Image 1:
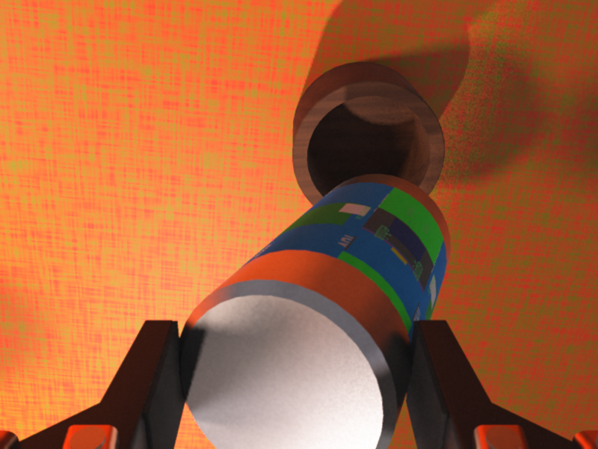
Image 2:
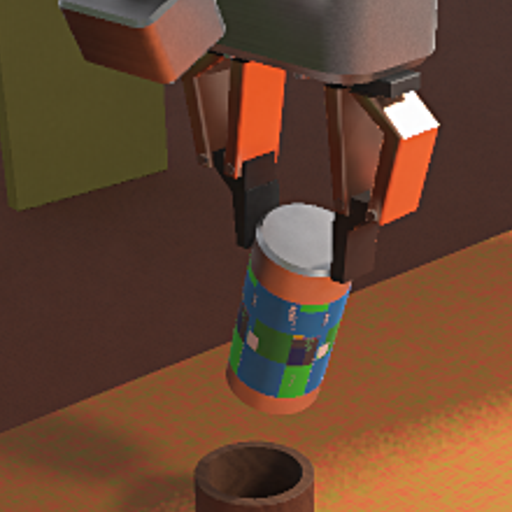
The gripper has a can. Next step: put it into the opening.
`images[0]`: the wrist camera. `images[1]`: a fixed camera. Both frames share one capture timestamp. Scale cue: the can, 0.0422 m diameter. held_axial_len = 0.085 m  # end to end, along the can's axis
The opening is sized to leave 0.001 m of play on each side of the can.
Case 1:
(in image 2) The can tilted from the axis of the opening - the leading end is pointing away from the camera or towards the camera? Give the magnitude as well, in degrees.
18.5° away

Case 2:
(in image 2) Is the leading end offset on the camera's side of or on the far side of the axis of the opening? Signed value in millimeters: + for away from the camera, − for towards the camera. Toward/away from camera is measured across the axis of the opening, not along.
8.7

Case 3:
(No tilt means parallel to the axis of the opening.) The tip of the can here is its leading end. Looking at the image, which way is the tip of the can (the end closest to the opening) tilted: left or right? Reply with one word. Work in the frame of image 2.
left

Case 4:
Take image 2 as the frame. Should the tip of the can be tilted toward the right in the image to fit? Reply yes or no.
yes
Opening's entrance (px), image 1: (368, 157)
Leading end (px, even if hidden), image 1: (380, 240)
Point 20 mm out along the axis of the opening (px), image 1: (375, 177)
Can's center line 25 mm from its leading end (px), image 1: (359, 270)
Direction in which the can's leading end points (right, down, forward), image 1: [0.34, -0.29, 0.89]
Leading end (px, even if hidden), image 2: (272, 381)
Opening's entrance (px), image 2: (254, 471)
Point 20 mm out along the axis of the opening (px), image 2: (253, 434)
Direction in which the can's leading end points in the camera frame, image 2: [-0.24, 0.60, 0.76]
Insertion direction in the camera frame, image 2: [-0.04, 0.83, 0.56]
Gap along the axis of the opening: 41.8 mm
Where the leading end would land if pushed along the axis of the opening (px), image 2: (273, 461)
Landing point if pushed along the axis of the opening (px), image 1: (365, 189)

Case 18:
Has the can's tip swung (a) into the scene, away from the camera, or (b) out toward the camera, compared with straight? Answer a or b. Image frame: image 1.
a
